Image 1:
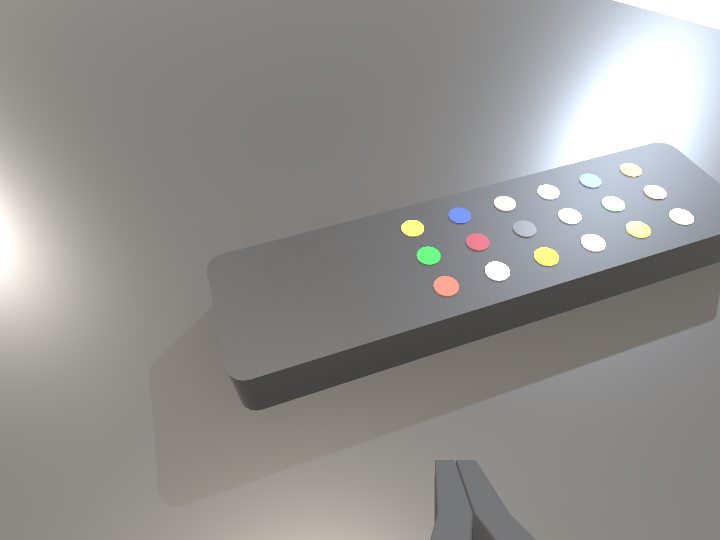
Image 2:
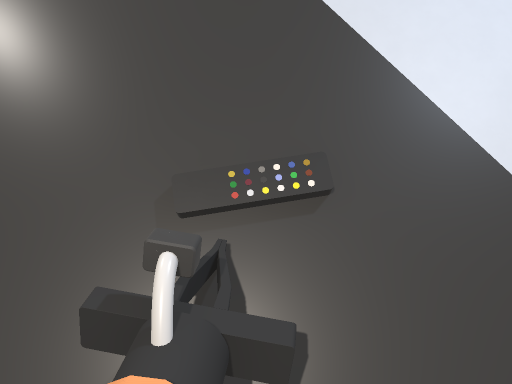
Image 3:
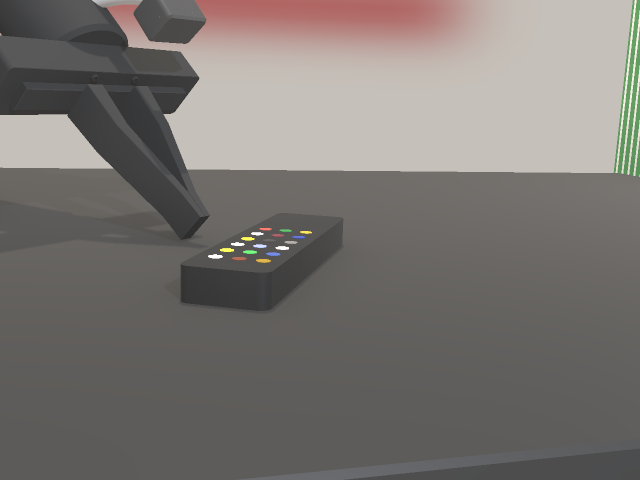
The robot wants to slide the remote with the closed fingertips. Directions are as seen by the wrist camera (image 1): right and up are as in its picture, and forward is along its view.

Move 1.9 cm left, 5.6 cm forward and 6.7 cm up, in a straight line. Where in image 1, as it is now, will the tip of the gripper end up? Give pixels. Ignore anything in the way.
(363, 225)

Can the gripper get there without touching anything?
No

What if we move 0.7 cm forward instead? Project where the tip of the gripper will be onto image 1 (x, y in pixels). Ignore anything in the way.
(449, 496)

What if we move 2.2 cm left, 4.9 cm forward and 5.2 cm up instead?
(355, 271)

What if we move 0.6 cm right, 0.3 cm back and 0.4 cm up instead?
(487, 499)
